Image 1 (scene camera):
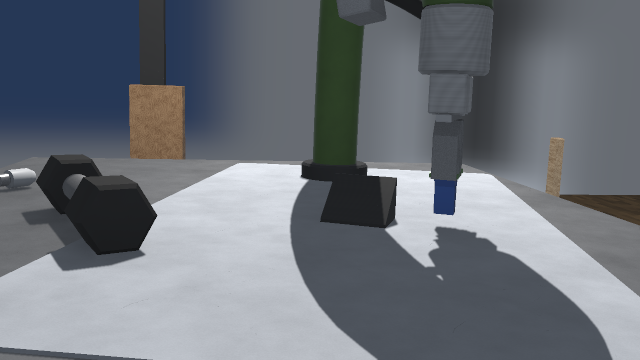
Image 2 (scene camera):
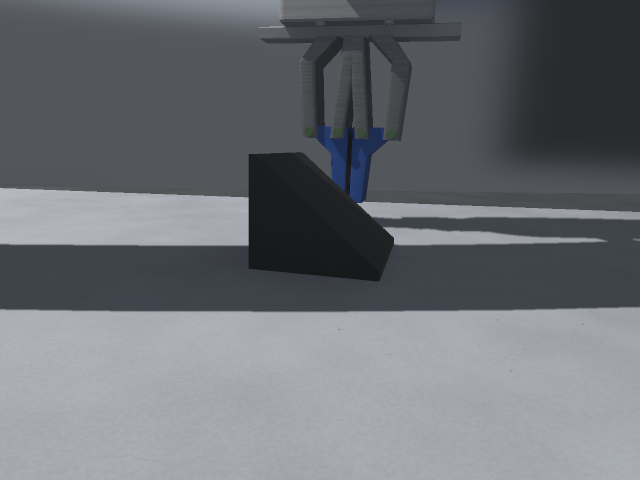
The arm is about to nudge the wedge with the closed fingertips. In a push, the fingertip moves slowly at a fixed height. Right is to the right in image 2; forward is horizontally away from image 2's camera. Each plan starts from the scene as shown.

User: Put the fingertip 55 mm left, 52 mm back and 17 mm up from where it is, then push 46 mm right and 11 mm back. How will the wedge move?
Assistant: It slides, and turns clockwise by about 40° (seen from above).

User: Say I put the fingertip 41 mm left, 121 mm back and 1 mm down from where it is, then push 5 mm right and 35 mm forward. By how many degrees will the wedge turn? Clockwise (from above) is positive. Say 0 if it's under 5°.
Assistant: 10

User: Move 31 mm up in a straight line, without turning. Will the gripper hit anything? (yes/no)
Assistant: no
